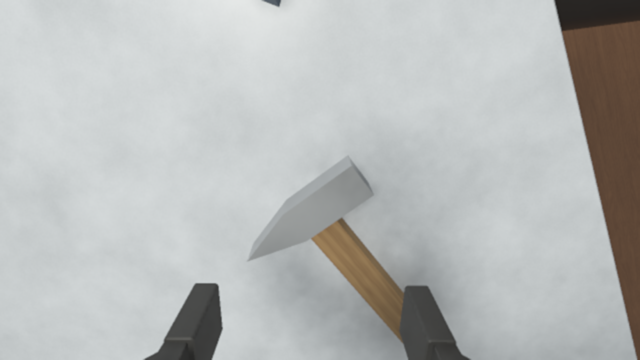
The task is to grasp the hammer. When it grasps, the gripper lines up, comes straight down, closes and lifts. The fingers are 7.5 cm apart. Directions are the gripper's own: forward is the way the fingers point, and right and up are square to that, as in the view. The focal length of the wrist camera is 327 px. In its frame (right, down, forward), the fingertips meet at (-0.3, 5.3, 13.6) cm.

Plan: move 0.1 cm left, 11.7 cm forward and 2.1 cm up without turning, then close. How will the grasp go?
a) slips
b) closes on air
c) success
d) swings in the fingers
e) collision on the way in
e

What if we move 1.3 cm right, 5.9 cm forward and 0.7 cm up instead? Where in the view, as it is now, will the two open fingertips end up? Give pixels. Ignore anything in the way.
(271, 226) and (400, 228)

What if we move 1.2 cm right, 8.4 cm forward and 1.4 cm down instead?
(275, 237) and (387, 238)
